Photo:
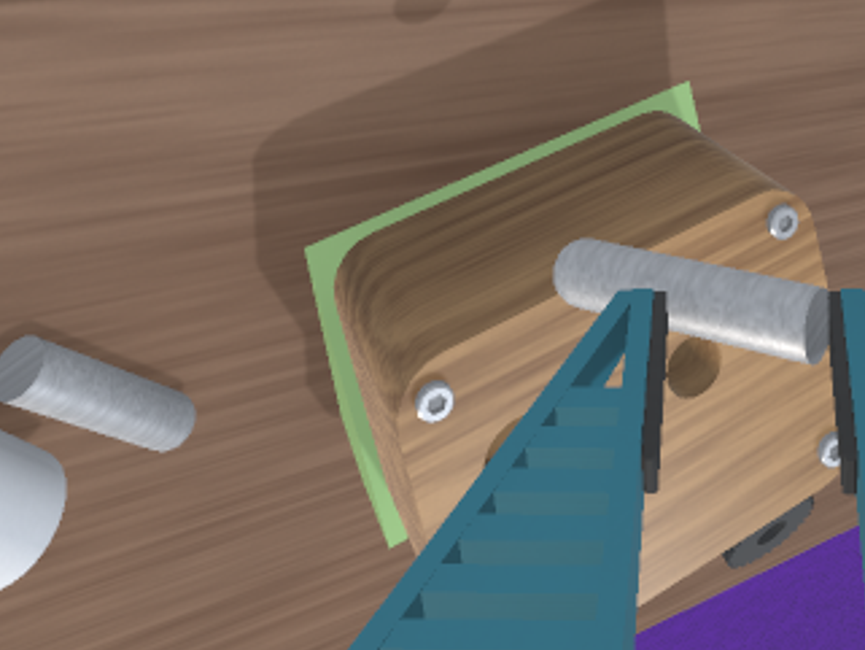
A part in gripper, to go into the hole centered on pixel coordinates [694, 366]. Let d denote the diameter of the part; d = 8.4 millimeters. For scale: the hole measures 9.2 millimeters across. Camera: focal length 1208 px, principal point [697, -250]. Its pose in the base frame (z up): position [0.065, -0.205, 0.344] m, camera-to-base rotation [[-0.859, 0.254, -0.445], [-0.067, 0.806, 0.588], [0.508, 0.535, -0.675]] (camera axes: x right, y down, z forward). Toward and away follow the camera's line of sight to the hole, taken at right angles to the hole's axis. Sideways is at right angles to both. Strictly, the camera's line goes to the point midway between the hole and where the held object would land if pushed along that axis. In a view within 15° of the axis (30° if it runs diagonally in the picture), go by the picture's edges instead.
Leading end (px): [559, 267]
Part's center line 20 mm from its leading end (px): [691, 297]
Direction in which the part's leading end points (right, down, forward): [-0.87, 0.02, 0.49]
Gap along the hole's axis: 7.5 mm
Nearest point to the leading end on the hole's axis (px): [718, 392]
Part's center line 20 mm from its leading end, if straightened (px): [622, 336]
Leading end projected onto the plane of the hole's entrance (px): [539, 244]
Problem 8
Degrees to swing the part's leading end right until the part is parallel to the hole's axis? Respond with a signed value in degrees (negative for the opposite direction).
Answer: +27
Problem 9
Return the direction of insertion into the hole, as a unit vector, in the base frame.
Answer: [0.00, 0.53, -0.85]
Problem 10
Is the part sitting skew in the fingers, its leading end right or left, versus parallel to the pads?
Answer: Left
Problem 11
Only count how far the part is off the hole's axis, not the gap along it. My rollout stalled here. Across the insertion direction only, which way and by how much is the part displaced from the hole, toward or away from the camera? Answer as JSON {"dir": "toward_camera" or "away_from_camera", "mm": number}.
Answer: {"dir": "toward_camera", "mm": 33.1}
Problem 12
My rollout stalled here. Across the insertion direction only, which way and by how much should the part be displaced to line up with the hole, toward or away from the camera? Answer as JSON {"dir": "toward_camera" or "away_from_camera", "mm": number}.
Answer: {"dir": "away_from_camera", "mm": 33.1}
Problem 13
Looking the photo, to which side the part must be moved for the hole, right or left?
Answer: Right
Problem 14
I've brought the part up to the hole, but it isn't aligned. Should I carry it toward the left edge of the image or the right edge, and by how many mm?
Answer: The right edge, 4.0 mm
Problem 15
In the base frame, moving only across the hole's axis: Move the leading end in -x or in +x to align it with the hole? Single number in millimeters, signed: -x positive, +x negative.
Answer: +17.7
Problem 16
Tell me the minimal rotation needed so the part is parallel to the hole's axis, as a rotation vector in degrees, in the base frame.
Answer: [5, 28, 17]
